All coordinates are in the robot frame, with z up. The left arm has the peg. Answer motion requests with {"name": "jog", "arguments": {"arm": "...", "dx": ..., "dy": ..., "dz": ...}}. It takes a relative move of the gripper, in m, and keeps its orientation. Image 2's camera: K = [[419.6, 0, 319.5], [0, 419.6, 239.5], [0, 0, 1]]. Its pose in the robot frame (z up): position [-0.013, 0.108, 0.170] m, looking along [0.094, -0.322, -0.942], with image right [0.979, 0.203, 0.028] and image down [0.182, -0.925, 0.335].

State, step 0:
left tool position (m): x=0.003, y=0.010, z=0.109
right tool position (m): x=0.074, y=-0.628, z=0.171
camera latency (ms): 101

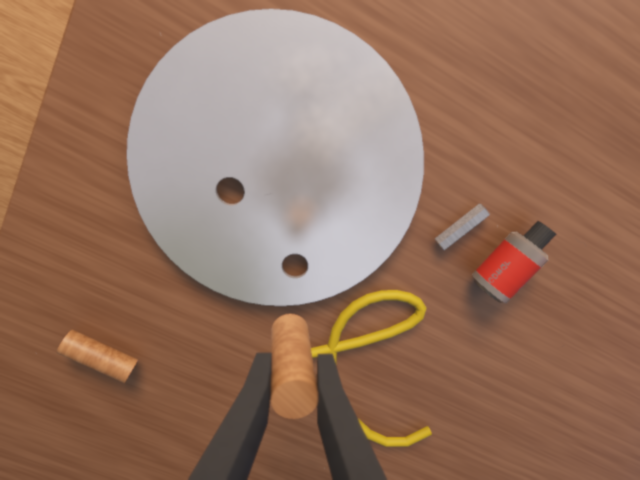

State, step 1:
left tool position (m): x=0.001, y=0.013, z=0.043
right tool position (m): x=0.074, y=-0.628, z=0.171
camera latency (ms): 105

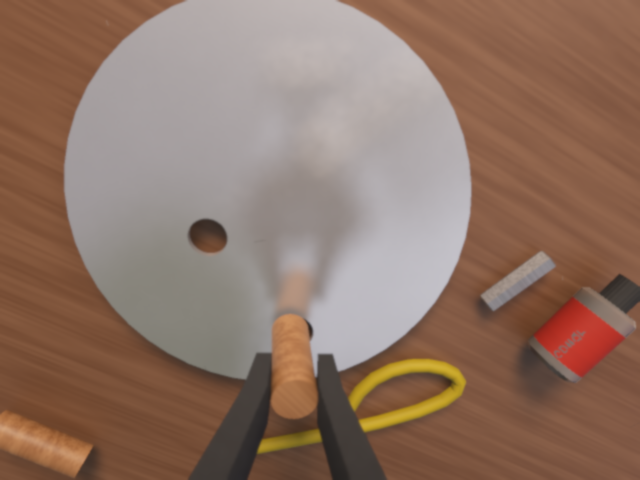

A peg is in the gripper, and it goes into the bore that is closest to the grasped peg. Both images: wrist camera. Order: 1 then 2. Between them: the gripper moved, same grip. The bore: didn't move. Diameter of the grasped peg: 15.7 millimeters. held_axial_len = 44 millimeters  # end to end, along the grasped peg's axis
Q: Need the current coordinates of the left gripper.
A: x=0.001, y=0.013, z=0.043
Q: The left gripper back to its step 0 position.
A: {"name": "jog", "arguments": {"arm": "left", "dx": 0.002, "dy": -0.003, "dz": 0.066}}
